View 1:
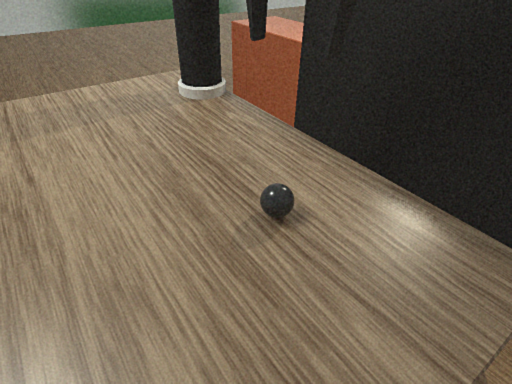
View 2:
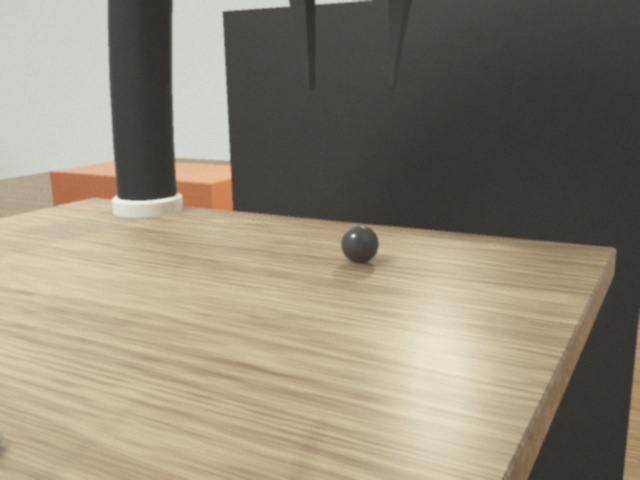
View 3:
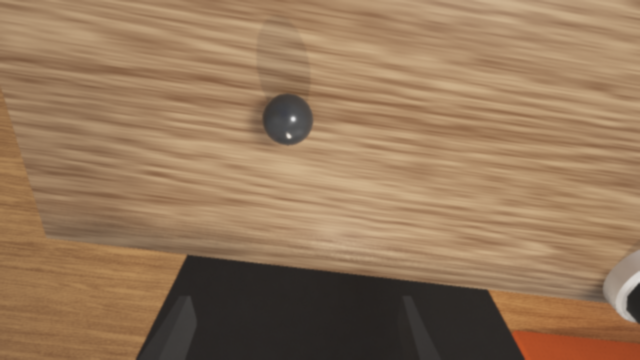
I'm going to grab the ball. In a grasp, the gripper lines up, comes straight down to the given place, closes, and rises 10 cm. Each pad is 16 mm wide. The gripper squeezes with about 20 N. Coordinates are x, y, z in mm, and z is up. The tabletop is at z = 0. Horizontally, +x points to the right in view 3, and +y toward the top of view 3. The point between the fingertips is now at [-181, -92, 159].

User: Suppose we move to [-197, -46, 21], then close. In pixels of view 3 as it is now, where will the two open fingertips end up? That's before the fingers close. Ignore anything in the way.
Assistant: [224, 86] and [342, 86]

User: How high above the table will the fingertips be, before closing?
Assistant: 21 mm

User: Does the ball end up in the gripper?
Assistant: No.
